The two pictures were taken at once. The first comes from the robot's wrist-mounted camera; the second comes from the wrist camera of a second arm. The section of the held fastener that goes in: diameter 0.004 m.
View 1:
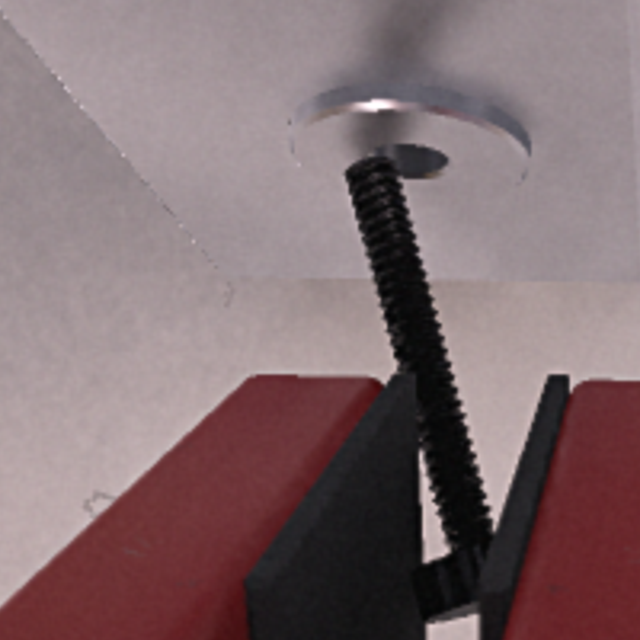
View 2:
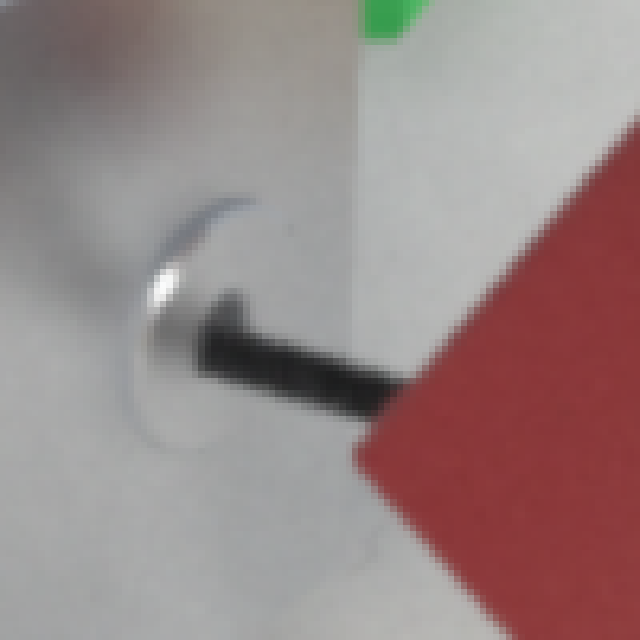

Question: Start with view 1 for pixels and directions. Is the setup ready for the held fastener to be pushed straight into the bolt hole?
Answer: No. Swing the held fastener's tail end 18° left, pivoting on its leading end. Shift the held fastener 2.9 mm right. Then push it straight in.
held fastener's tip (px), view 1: (369, 166)
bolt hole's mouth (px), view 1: (410, 162)
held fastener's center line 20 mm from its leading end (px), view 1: (440, 425)
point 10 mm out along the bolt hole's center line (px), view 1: (403, 290)
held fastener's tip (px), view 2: (205, 347)
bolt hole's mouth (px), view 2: (225, 333)
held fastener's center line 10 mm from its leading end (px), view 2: (348, 389)
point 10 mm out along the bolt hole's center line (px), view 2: (345, 386)
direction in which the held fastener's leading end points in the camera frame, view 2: [-0.94, -0.29, 0.20]
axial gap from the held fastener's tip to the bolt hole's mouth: 0.7 mm
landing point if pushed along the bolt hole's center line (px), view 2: (197, 343)
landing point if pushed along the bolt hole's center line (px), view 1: (370, 158)
